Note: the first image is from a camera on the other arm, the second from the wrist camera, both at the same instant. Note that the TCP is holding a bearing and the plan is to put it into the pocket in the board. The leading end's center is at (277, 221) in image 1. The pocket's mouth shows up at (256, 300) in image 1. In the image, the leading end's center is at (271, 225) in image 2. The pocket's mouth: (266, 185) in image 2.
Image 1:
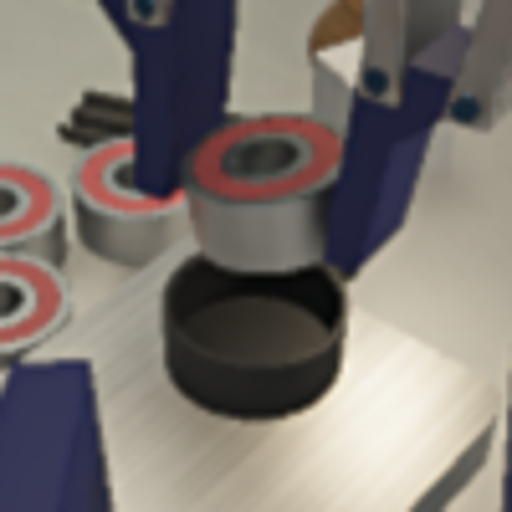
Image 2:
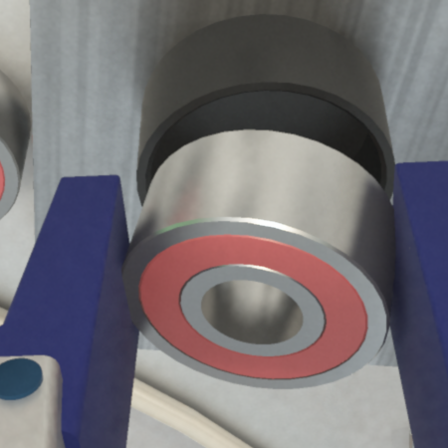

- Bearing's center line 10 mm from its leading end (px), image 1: (269, 175)
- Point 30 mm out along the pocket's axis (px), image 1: (261, 173)
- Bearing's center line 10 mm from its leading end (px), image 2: (257, 287)
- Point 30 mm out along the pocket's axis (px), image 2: (275, 359)
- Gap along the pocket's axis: 14.6 mm
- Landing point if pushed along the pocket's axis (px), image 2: (267, 148)
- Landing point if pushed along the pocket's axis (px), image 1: (274, 279)
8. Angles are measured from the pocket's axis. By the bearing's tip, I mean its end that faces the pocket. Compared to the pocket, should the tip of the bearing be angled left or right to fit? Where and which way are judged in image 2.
Left.
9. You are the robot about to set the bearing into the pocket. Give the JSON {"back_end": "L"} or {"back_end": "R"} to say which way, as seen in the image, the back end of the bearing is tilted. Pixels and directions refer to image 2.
{"back_end": "L"}
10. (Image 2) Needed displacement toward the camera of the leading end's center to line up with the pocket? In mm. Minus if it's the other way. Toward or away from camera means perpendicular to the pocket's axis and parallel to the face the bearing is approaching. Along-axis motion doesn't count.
-7.1
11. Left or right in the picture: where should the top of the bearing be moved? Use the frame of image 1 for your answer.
Right
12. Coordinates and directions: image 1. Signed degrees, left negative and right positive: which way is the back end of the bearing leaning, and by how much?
-11°
